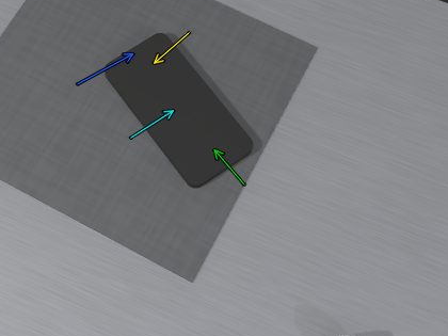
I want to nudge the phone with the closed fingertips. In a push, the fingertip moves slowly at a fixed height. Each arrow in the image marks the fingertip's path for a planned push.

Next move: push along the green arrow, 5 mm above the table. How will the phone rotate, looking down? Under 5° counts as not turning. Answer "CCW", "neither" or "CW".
neither
